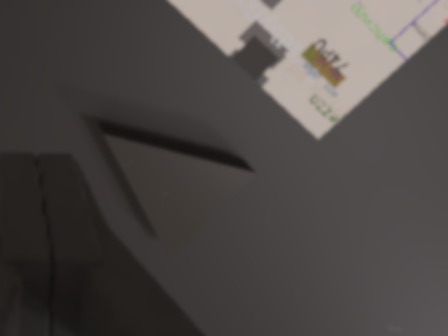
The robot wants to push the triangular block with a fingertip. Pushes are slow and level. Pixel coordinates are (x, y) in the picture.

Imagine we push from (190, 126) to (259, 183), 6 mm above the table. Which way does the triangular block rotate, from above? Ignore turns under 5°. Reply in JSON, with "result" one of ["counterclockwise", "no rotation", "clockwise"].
{"result": "clockwise"}
